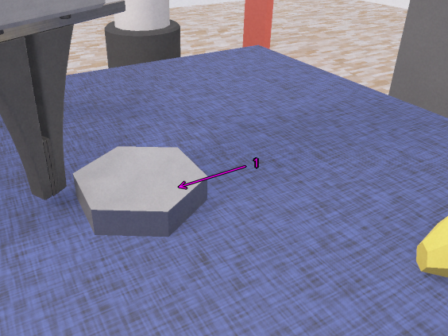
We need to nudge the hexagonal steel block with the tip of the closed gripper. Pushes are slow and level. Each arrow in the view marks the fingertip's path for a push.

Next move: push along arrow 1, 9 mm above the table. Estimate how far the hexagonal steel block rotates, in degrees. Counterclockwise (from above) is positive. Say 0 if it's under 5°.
-16
